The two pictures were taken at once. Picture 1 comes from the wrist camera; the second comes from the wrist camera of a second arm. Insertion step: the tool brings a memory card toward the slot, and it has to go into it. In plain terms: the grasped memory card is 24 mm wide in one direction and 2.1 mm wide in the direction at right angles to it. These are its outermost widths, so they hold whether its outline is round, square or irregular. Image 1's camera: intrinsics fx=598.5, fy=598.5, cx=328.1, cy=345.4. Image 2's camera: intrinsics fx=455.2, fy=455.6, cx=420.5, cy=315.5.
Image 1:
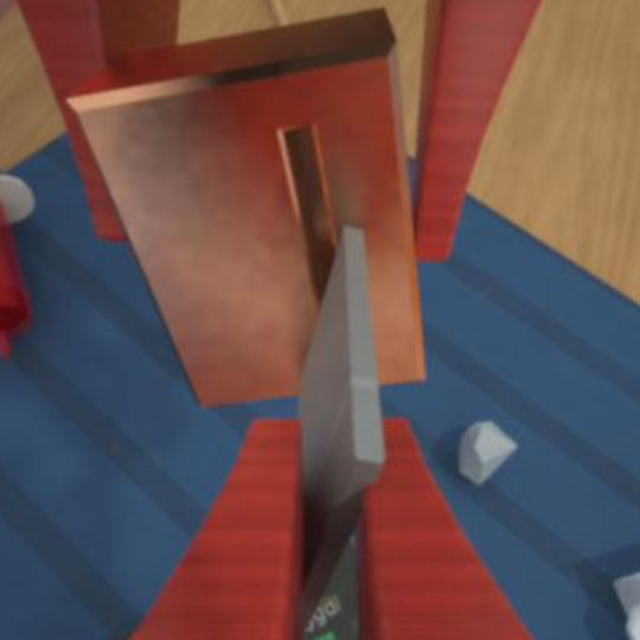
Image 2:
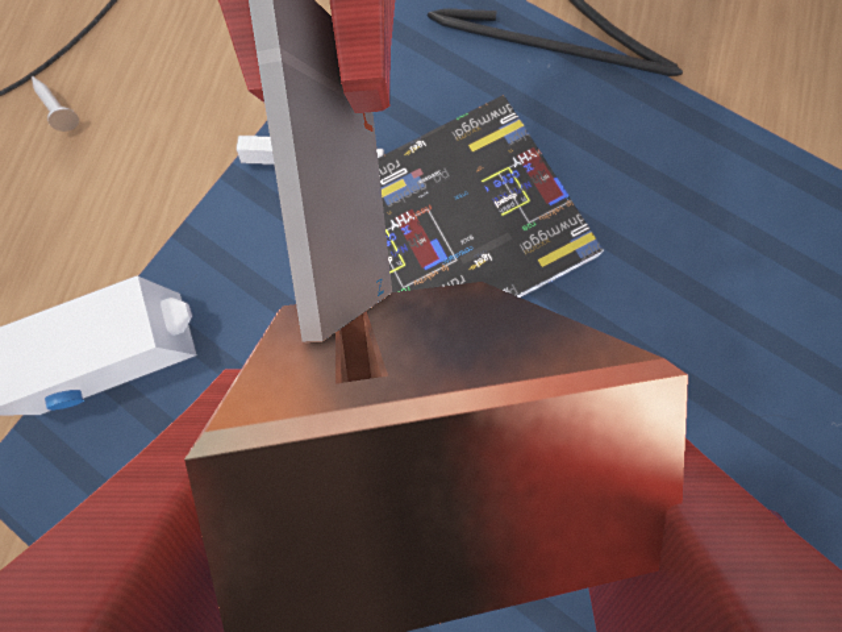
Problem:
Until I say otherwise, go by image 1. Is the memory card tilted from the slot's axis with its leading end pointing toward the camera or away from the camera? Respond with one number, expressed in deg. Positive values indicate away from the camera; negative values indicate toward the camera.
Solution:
0
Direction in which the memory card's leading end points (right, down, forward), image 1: [0.00, -0.64, 0.77]
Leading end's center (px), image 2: (356, 313)

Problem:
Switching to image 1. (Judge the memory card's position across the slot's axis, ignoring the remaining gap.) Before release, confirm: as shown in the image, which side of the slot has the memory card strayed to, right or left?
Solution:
Right

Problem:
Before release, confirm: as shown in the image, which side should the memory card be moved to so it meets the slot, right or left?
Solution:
Left
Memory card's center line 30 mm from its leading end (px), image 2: (321, 33)
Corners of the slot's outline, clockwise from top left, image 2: (338, 312), (362, 309), (382, 375), (340, 381)
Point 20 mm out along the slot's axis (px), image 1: (316, 361)
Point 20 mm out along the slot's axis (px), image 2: (326, 118)
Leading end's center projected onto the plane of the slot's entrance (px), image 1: (327, 313)

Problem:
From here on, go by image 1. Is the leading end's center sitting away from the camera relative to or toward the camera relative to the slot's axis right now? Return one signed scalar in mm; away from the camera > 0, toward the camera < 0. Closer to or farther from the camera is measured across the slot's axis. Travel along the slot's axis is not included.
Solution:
9.8

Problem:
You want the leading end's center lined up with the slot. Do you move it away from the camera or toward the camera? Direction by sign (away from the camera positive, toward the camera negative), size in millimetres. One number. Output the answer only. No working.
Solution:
-9.8
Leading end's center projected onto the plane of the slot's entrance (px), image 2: (356, 314)
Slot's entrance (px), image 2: (354, 335)
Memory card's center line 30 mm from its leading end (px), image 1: (328, 533)
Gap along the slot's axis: 0.2 mm
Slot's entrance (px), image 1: (319, 241)

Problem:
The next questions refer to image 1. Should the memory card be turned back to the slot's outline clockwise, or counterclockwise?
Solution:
counterclockwise

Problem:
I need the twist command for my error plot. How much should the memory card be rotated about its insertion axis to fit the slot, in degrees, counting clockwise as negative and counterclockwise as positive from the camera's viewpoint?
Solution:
23°
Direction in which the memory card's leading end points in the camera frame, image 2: [0.09, 0.97, 0.22]
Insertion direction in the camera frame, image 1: [0.00, -0.64, 0.77]
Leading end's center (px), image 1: (327, 314)

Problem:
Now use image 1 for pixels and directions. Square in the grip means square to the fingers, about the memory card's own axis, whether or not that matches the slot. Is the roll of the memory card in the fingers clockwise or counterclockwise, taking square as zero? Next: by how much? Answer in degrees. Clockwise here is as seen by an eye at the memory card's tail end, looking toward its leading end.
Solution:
Clockwise, 14°
